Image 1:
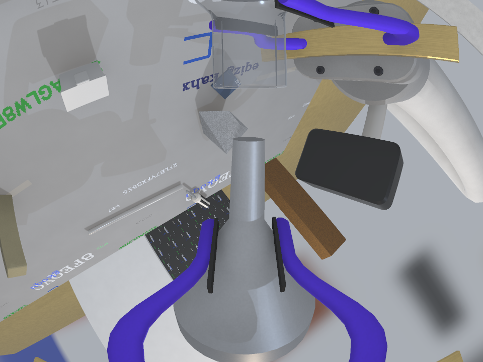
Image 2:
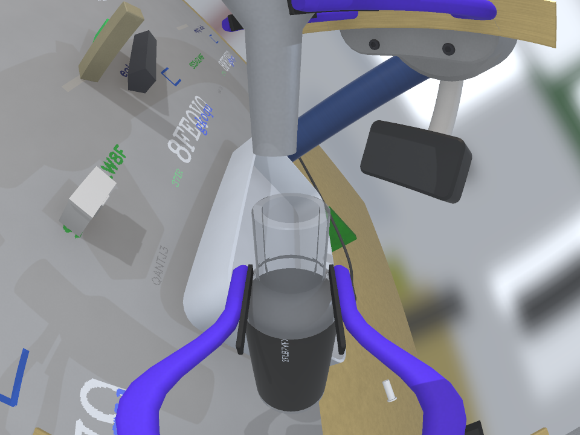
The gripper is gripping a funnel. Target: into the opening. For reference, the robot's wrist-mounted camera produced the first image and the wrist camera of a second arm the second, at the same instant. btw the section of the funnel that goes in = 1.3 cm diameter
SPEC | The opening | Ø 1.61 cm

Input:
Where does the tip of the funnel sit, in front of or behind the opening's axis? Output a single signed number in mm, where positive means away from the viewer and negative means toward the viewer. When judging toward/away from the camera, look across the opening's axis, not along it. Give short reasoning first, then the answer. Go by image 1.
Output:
Image 1: leading end at [248, 139], opening at [250, 87]
Image 2: leading end at [274, 151], opening at [290, 208]
Let g be the gap along the axis, d the offset away from image 1's camera, and s the offset to the right in image 1
s ≈ -0.6 mm
In image 1 it looks 17.0 mm out along the axis: 1.0 g + 0.04 d = 17.0
In image 2 it looks -3.9 mm across the axis (right is positive): -0.74 d + 0.68 s = -3.9
Solving: g = 16.8 mm, d = 4.7 mm
Answer: 4.7
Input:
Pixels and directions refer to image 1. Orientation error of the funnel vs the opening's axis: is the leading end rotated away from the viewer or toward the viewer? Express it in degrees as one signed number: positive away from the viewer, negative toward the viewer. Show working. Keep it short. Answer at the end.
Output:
If it were straight, the funnel would be seen about 100° from end-on
It's seen about 98° from end-on
Its back end leans 100 - 98 = 2° toward the viewer, so its leading end points away from the viewer
Answer: 2
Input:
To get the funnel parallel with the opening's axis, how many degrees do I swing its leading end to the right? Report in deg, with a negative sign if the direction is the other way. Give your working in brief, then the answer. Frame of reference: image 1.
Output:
Leading end at [248, 139]
50 mm back along its center line: [245, 263]
If it were straight, that would be at [249, 260]
The difference has a component of 4.5 px to the left
At about 2.42 px/mm, that's 4.5 / 2.42 = 1.9 mm
Its back end leans asin(1.9 / 50) = 2° that way, so its leading end points to the right
Answer: -2
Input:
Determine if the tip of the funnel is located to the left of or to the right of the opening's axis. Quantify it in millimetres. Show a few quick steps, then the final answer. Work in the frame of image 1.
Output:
Leading end at [248, 139], opening at [250, 87]
Gap along the axis ≈ 16.8 mm
Pushed straight in, it lands at [248, 87]
Its miss has a component of 2.0 px to the left
Scale that way ≈ 3.27 px/mm
Offset = 2.0 / 3.27 = 0.6 mm
Answer: left, 0.6 mm
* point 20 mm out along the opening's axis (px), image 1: [250, 151]
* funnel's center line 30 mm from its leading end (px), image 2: [273, 27]
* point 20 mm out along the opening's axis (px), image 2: [290, 136]
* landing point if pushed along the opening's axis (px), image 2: [276, 213]
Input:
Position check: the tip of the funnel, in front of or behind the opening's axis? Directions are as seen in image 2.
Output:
in front
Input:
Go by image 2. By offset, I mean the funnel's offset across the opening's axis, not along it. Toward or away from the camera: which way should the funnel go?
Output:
Away from the camera
